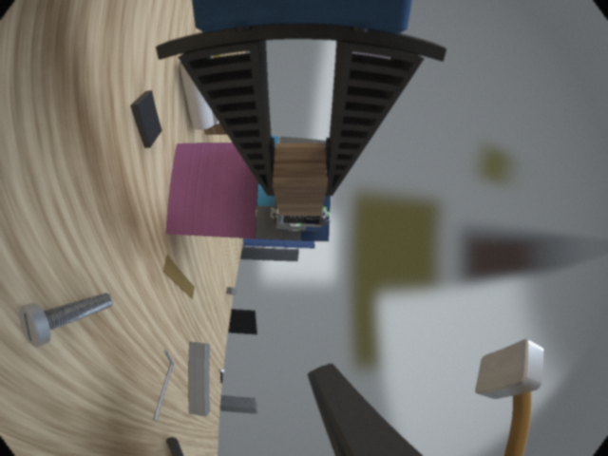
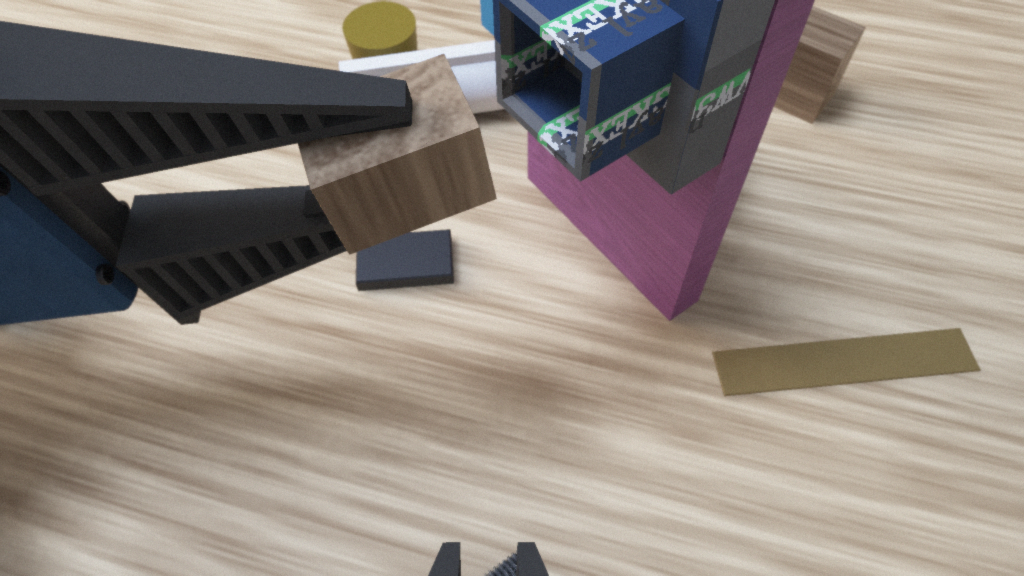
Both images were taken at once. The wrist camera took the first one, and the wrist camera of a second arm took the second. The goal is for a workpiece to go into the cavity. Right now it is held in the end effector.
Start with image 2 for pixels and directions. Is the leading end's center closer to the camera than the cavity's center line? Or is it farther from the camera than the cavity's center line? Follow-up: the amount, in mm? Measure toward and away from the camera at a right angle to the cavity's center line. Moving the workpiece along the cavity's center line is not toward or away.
farther, 4 mm
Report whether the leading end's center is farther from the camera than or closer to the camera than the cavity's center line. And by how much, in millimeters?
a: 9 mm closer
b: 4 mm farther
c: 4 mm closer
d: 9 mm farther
b
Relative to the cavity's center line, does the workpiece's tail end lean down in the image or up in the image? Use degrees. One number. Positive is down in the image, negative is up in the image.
-8
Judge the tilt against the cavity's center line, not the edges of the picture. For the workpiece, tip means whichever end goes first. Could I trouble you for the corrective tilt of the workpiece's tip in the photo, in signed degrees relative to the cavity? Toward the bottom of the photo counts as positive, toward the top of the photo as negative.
-8°
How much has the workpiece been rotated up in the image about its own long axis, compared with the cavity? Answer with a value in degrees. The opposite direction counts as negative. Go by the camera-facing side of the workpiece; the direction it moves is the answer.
+1
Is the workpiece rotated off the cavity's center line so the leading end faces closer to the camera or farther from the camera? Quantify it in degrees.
closer, 16°
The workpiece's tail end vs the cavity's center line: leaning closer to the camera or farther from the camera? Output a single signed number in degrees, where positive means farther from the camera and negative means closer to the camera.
+16
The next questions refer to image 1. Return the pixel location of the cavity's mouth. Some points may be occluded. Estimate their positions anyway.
(302, 205)
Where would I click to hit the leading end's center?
(299, 197)
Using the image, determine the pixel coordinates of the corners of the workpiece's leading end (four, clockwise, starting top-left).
(280, 180), (319, 180), (320, 215), (279, 215)
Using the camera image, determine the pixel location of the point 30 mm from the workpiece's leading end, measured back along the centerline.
(300, 167)
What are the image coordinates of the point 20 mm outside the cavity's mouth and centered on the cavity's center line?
(307, 200)
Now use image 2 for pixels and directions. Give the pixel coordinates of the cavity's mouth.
(538, 87)
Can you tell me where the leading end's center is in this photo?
(471, 127)
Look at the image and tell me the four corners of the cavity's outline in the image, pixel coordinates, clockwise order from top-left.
(504, 12), (576, 74), (569, 158), (506, 98)
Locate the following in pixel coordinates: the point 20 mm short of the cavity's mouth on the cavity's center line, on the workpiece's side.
(460, 129)
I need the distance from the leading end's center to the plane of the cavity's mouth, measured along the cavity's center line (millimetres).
16 mm
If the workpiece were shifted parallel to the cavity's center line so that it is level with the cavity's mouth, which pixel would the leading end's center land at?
(531, 95)
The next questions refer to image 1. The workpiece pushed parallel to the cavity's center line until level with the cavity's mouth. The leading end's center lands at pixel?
(297, 201)
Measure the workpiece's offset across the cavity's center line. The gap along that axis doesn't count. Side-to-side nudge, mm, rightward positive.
4 mm
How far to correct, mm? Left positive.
-4 mm
